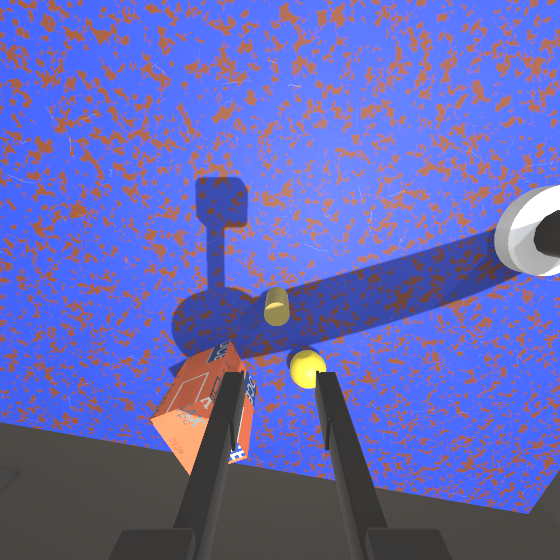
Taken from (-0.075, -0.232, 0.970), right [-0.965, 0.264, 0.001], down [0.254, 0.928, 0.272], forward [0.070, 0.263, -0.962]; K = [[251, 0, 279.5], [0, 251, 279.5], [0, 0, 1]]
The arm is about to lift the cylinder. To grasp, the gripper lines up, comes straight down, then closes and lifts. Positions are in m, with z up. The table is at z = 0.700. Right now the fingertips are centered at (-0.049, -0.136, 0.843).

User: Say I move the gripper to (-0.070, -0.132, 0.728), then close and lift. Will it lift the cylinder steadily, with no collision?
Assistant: No.

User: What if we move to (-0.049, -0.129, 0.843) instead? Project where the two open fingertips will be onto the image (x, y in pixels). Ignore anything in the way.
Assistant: (247, 392) and (317, 392)

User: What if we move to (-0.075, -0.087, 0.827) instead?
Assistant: (304, 416) and (364, 416)

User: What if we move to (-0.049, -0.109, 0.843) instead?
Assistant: (257, 419) and (325, 419)

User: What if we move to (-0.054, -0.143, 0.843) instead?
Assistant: (248, 371) and (320, 371)
